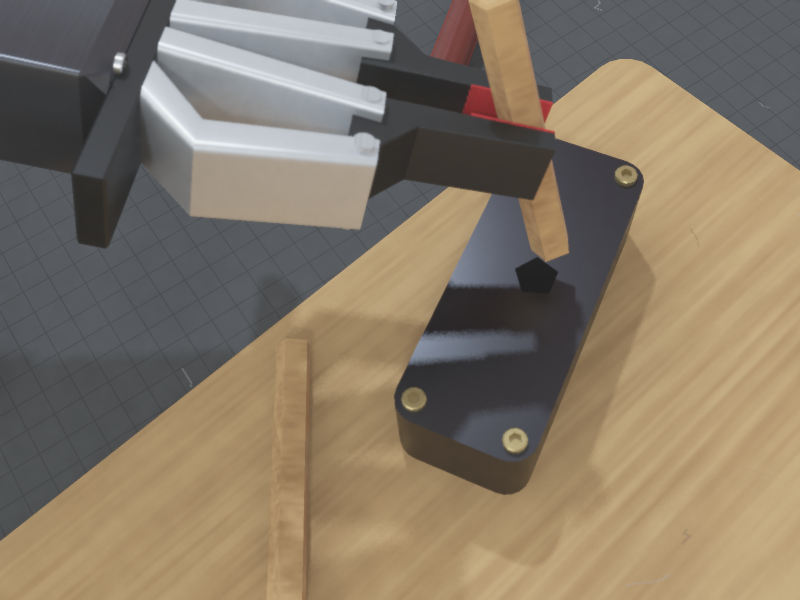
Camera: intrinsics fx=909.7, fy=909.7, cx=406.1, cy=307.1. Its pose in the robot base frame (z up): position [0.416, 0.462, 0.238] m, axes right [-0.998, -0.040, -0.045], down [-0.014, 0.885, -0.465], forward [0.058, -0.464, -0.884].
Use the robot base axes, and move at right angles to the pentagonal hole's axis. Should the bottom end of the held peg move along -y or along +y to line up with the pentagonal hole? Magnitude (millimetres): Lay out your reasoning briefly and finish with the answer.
Move right ≈ -2.8 mm, along [-0.98, 0.18, 0.00]
Move farther from the camera ≈ -2.0 mm, along [-0.18, -0.98, 0.00]
y: -2.8 × 0.18 + -2.0 × -0.98 = 1.5 mm
=> +y, 1.5 mm
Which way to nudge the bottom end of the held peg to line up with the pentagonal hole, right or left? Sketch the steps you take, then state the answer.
Tip at (552,248), pentagonal hole at (536,276)
Gap along the axis ≈ 11.8 mm
Pushed straight in, it lands at (547,271)
Its miss has a component of 10.5 px right
Scale that way ≈ 3.82 px/mm
Offset = 10.5 / 3.82 = 2.7 mm
=> left
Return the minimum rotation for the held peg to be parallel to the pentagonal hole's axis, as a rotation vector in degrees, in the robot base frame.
[-13, -14, 0]
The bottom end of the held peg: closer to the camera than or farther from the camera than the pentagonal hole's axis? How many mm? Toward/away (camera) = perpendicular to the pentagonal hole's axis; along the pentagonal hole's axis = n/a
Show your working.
Tip at (552,248), pentagonal hole at (536,276)
Gap along the axis ≈ 11.8 mm
Pushed straight in, it lands at (547,271)
Its miss has a component of 6.4 px farther from the camera
Scale that way ≈ 3.27 px/mm
Offset = 6.4 / 3.27 = 2.0 mm
=> farther, 2.0 mm
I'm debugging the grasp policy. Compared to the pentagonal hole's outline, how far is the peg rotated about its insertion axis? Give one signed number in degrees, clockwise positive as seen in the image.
-23°
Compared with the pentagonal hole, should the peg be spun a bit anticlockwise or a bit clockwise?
clockwise
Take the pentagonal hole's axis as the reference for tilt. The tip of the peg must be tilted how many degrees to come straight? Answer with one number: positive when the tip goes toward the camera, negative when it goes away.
-11°
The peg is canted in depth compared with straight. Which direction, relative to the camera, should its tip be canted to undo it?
Away from the camera
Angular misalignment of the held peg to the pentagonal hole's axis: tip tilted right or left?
right
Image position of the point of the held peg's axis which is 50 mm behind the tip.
(515,88)
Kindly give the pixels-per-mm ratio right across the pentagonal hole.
3.8
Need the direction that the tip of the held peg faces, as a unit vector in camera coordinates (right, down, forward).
[0.27, 0.64, 0.72]
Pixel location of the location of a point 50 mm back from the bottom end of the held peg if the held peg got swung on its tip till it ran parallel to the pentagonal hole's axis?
(575,120)
